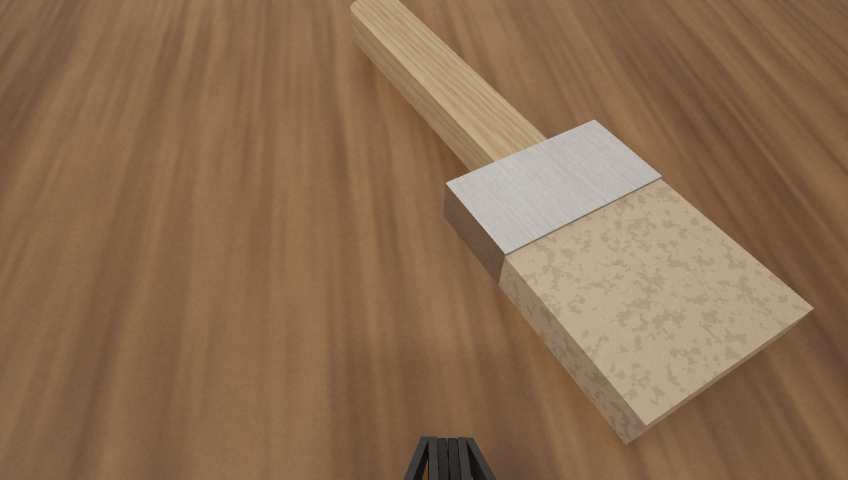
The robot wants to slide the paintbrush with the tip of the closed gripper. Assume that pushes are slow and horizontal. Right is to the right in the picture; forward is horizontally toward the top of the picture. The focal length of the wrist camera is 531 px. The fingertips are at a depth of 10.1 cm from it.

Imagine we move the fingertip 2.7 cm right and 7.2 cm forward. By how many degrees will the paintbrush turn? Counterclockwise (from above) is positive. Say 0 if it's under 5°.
11
